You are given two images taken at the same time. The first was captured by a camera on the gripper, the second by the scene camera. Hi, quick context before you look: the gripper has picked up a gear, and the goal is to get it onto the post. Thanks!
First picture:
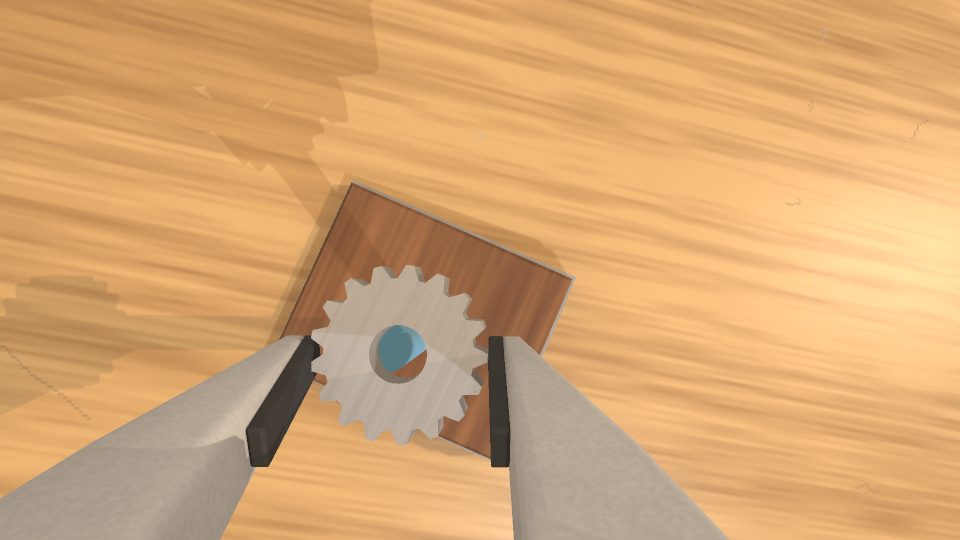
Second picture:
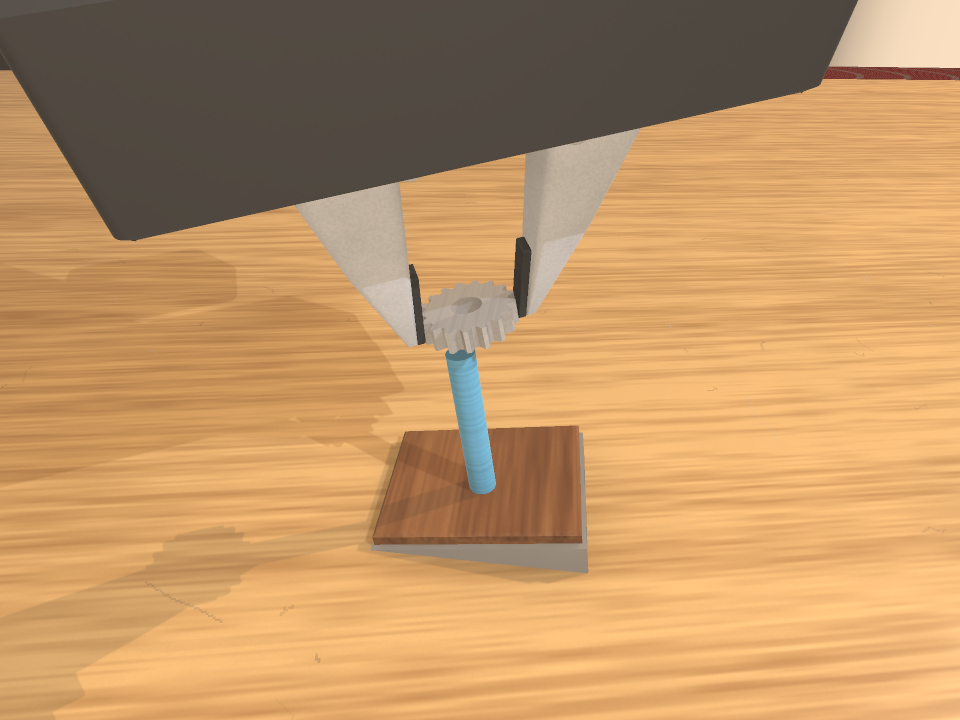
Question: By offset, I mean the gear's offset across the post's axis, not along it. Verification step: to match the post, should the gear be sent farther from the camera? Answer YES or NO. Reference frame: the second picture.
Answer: NO
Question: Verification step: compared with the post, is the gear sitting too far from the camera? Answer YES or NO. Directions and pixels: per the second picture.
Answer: YES
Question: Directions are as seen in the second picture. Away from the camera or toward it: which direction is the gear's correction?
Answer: Toward the camera.
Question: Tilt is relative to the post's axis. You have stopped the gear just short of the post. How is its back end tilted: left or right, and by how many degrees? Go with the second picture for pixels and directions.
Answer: Left, 3°
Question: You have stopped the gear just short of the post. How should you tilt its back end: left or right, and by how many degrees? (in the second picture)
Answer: Right, 3°
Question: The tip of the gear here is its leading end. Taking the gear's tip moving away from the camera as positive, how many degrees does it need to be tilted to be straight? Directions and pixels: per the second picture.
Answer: -2°
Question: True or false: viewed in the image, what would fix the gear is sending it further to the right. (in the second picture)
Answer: False
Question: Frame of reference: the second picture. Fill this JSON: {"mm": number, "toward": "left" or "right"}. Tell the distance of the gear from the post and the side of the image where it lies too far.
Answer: {"mm": 4.4, "toward": "right"}
